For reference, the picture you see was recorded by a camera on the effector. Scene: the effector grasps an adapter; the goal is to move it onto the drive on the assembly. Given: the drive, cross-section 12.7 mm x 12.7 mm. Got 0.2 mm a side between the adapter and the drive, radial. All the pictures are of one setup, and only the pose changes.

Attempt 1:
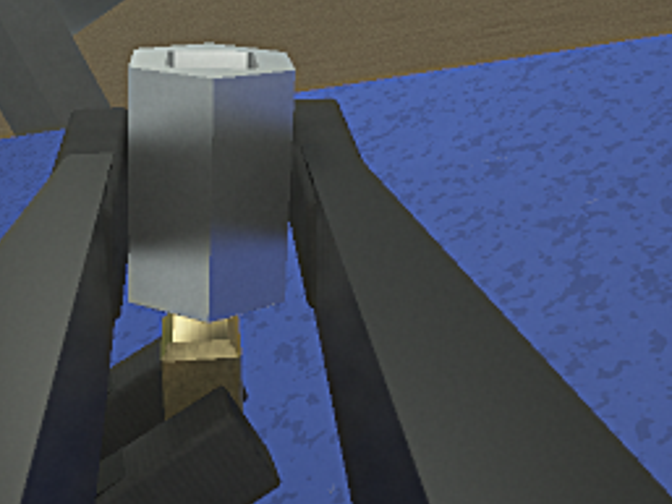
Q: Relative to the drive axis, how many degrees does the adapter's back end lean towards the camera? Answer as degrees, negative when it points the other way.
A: -7
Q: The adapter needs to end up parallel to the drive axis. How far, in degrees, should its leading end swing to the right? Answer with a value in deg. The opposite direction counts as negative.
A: 4
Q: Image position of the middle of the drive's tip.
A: [200, 324]
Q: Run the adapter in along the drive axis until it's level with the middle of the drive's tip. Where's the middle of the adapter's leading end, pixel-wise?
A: [209, 332]

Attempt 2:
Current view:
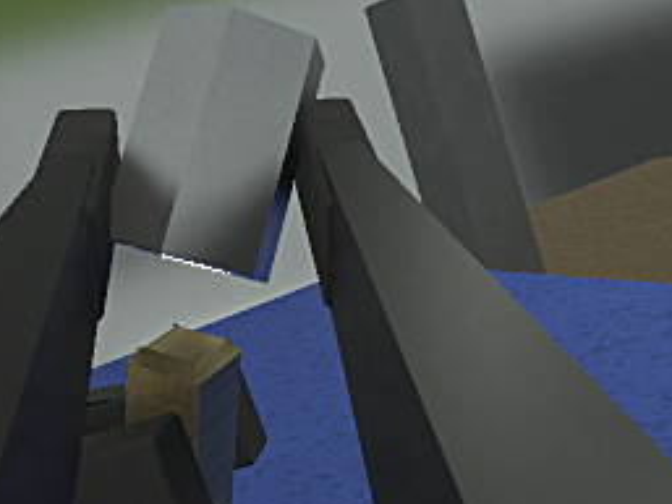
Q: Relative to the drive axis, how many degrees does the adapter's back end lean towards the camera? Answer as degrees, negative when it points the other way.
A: -22
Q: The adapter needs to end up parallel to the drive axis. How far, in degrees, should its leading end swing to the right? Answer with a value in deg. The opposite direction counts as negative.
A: 13
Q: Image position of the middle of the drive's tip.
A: [185, 343]
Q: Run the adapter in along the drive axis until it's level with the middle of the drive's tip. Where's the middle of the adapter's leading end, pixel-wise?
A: [181, 336]
